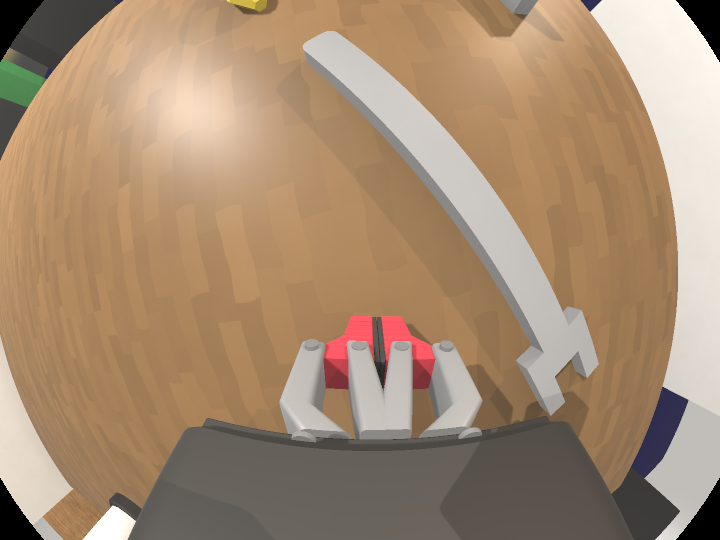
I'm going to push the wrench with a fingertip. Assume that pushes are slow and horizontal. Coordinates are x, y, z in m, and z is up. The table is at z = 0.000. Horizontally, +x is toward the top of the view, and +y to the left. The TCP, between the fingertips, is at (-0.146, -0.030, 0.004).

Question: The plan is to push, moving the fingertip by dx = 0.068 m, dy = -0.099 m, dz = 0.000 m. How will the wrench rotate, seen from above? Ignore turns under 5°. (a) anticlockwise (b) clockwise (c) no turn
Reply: a

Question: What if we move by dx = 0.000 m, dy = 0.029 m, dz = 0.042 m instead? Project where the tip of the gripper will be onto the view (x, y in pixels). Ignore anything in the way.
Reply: (273, 374)
